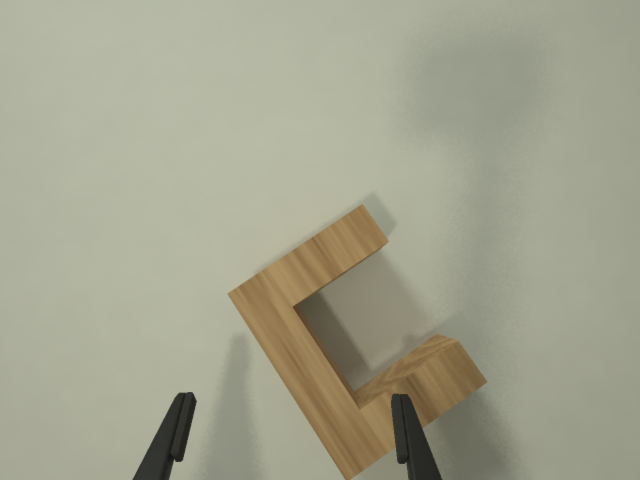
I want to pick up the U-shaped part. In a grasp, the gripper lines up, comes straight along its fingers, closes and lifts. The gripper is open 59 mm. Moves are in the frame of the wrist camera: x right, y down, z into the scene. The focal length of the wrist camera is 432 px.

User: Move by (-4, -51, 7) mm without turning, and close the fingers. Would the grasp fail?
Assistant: Yes

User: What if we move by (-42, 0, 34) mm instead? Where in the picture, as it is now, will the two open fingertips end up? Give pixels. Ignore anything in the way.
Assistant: (110, 364) and (265, 365)

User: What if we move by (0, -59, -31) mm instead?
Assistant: (156, 189) and (413, 189)

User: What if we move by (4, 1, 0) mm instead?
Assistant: (207, 400) and (403, 401)

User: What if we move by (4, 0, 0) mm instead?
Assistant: (209, 396) and (405, 397)

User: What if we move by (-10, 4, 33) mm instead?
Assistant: (195, 373) and (351, 375)
